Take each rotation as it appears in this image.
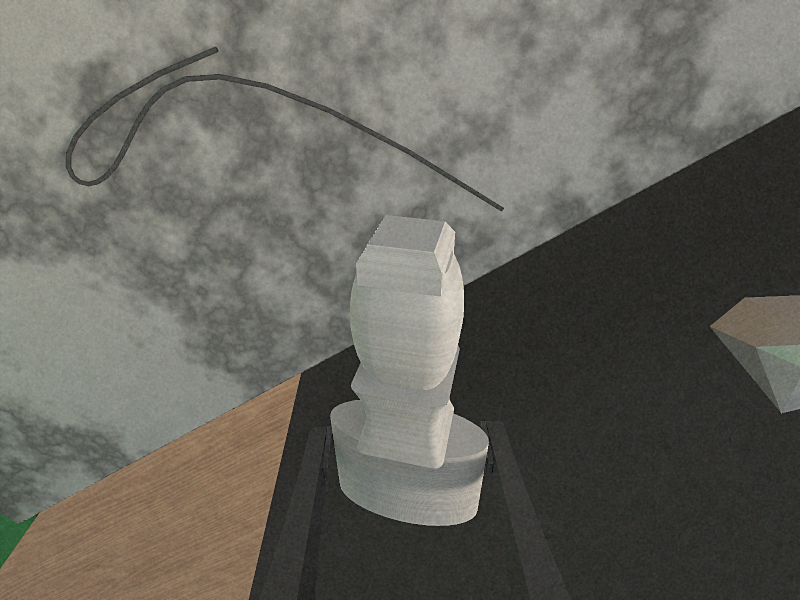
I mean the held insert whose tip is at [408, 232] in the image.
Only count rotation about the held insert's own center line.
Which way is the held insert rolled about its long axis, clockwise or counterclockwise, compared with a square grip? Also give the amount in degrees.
15° clockwise

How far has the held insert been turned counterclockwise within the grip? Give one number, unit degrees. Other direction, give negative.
-15
